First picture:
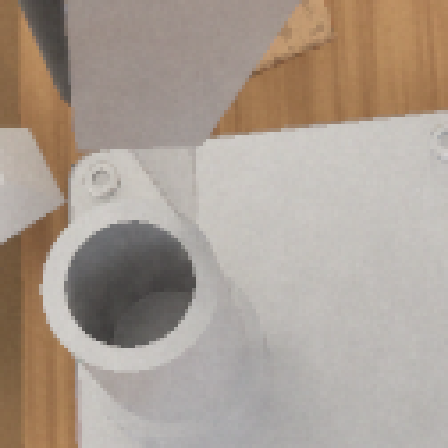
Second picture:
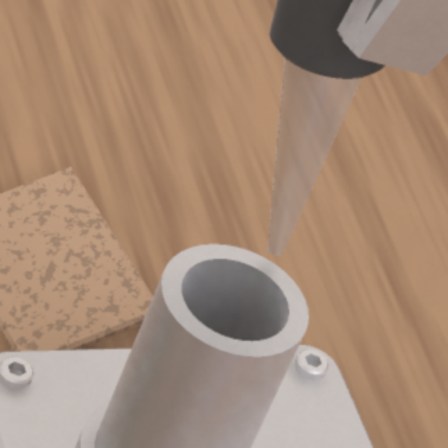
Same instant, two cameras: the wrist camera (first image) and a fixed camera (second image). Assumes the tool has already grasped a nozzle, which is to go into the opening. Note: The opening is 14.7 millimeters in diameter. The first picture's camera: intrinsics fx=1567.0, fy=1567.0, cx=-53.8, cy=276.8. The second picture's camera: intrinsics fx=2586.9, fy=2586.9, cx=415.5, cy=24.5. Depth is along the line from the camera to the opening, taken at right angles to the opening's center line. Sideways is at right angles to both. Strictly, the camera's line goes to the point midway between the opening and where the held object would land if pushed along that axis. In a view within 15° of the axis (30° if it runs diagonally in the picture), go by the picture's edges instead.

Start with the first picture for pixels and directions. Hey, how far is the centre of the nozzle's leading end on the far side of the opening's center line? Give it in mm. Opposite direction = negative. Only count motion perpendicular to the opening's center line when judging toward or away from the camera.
3.2
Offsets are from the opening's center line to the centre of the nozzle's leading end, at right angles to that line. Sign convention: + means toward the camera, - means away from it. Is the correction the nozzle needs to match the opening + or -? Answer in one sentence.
The correction is +.
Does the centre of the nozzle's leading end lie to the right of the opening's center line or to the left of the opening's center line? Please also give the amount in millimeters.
Right, 9.3 mm
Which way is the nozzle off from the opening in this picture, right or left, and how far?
Right, 9.3 mm
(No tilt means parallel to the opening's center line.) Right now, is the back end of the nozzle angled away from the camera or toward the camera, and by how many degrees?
Away from the camera, 12 degrees
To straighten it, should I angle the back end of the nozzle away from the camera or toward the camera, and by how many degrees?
Toward the camera, 12 degrees
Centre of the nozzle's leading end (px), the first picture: [188, 215]
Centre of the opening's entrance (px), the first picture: [129, 283]
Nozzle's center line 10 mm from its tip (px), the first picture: [171, 168]
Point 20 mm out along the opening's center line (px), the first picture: [95, 231]
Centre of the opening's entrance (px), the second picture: [235, 299]
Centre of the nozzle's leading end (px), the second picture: [275, 251]
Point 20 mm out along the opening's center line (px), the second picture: [284, 188]
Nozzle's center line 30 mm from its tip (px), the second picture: [326, 54]
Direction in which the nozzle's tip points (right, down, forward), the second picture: [-0.24, 0.87, 0.43]
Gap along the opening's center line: 2.1 mm
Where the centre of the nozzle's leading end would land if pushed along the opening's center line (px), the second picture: [270, 262]
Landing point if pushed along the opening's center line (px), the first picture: [190, 220]
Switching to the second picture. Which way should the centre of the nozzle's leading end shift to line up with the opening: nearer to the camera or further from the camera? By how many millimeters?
Nearer, 9.6 mm
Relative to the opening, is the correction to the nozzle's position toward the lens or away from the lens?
Toward the lens
